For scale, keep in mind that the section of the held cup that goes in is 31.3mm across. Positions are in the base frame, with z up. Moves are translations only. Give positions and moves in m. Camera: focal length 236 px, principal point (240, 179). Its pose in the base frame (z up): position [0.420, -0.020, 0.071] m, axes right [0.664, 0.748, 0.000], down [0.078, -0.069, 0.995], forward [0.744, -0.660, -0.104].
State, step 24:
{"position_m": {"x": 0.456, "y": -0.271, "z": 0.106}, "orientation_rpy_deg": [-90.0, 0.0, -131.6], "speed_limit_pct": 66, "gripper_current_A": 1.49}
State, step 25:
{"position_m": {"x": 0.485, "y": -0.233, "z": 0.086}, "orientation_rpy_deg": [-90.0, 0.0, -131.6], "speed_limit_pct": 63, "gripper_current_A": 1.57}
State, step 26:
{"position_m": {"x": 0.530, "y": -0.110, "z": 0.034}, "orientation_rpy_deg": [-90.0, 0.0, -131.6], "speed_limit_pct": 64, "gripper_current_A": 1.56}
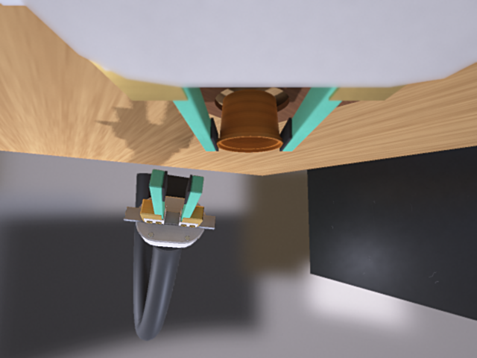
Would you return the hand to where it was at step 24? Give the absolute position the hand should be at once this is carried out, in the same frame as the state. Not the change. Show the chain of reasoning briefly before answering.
Now at {"x": 0.530, "y": -0.110, "z": 0.034}
Move by {"x": -0.074, "y": -0.161, "z": 0.072}
x: 0.530 - 0.074 = 0.456
y: -0.110 - 0.161 = -0.271
z: 0.034 + 0.072 = 0.106
Answer: {"x": 0.456, "y": -0.271, "z": 0.106}

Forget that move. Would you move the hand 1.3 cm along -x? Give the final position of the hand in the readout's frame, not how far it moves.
{"x": 0.517, "y": -0.110, "z": 0.034}
